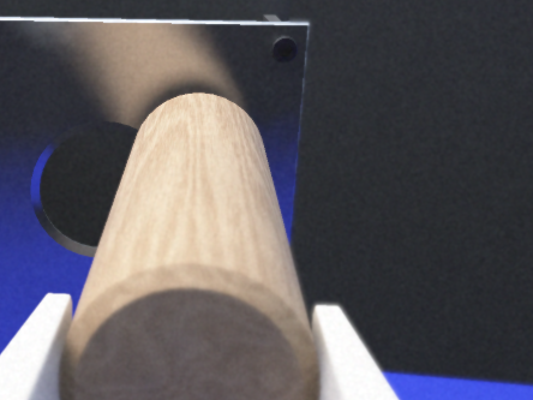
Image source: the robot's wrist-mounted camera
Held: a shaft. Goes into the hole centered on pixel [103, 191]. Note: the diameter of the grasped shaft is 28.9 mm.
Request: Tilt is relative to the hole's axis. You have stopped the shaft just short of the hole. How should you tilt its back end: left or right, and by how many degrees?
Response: Right, 6°

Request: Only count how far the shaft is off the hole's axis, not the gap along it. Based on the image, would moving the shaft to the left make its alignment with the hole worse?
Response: No

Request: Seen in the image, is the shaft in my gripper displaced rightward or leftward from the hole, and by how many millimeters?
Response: Rightward, 22.6 mm

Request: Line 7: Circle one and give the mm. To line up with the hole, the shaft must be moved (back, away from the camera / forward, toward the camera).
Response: Back, away from the camera, 6.7 mm

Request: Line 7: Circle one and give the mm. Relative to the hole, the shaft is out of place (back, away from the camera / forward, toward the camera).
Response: Forward, toward the camera, 6.7 mm

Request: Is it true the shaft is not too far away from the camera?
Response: Yes

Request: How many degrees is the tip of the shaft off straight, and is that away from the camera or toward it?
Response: 7°, away from the camera
